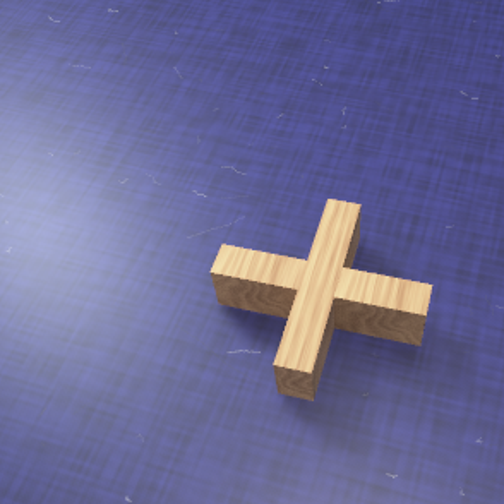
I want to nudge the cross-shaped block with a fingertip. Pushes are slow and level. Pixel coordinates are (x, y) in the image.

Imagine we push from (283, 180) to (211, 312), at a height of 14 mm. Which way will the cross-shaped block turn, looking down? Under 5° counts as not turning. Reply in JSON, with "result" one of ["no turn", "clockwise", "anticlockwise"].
{"result": "anticlockwise"}
